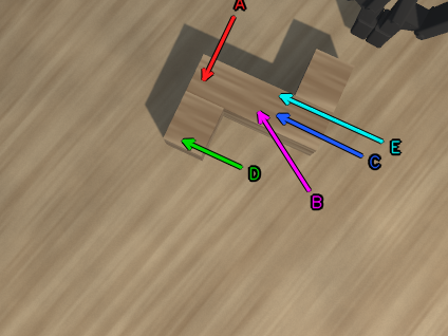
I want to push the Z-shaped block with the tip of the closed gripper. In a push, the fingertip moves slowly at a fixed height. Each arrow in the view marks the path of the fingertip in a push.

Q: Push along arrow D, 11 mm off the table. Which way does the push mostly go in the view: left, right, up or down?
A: left

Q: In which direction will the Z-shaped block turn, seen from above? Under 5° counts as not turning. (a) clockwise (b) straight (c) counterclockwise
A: a
